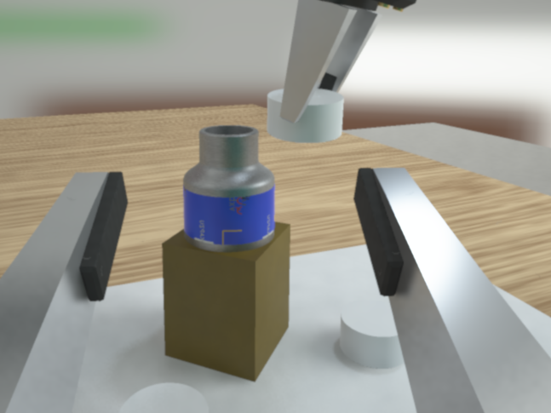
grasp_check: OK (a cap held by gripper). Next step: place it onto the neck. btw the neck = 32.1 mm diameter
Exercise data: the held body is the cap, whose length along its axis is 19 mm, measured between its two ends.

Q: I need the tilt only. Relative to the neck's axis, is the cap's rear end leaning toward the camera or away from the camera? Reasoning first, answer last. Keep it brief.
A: If it were straight, the cap would be seen about 79° from end-on
It's seen about 73° from end-on
Its rear end leans 79 - 73 = 6° toward the camera, so its leading end points away from the camera
So: Toward

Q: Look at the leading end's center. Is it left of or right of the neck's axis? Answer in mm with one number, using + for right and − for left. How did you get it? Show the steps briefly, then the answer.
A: Leading end at [303, 131], neck at [228, 130]
Gap along the axis ≈ 2.2 mm
Pushed straight on, it lands at [303, 135]
Its miss has a component of 75.0 px right
Scale that way ≈ 1.92 px/mm
Offset = 75.0 / 1.92 = 39.1 mm
So: 39.1
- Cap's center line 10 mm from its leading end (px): [304, 112]
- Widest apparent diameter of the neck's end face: 57 px
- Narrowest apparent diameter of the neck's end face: 11 px
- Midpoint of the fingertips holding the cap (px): [305, 113]
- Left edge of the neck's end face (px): [200, 129]
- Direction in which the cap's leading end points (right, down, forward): [0.00, 0.96, 0.27]
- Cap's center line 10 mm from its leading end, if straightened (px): [304, 112]
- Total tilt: 6°
